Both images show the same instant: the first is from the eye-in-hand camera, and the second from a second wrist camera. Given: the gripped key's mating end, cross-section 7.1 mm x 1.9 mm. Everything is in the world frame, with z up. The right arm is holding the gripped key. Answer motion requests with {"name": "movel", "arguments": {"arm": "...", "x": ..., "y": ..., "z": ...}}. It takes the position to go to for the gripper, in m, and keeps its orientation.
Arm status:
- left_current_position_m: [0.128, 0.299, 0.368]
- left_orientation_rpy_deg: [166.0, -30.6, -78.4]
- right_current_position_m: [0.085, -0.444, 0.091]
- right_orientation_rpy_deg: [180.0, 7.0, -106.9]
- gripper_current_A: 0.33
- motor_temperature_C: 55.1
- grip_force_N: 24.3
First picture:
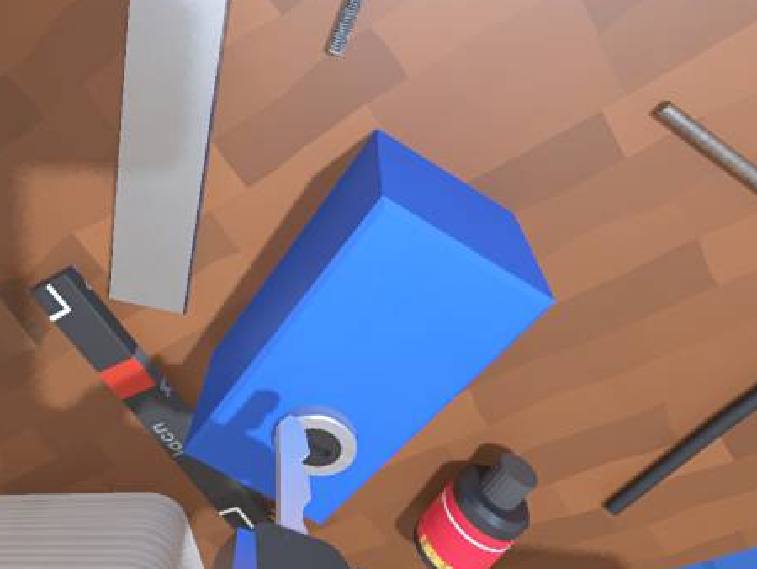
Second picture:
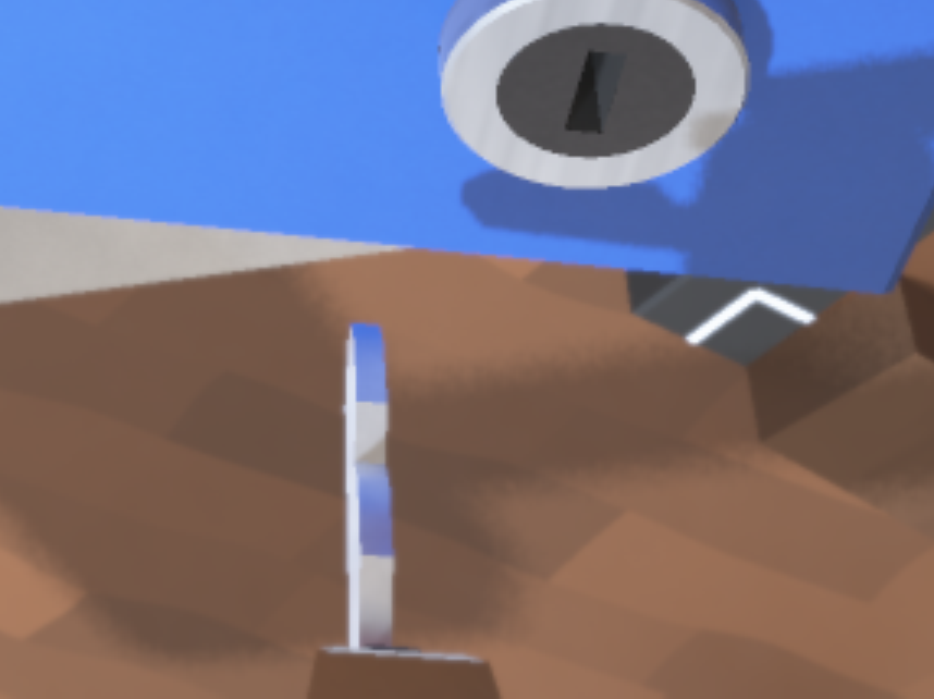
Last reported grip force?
24.3 N

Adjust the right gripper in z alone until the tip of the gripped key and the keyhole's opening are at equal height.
{"name": "movel", "arguments": {"arm": "right", "x": 0.085, "y": -0.444, "z": 0.080}}
